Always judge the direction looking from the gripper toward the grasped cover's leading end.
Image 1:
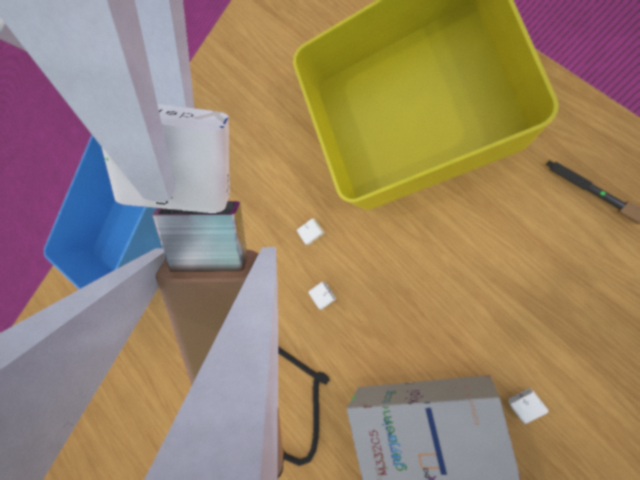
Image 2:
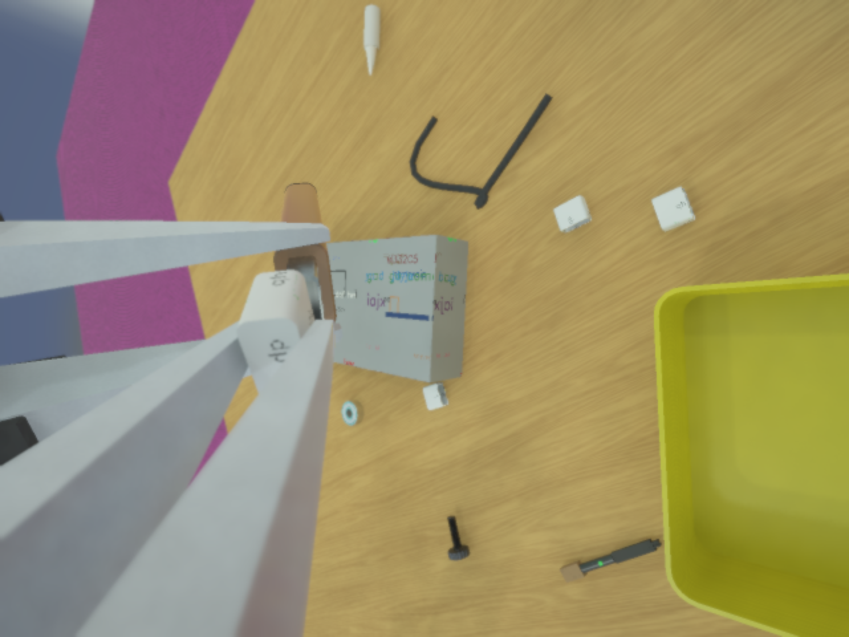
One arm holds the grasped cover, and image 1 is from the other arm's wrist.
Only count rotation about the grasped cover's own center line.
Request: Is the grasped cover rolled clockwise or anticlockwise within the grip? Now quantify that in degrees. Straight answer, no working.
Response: Anticlockwise, 3°
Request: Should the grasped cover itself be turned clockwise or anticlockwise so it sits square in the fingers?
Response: Clockwise
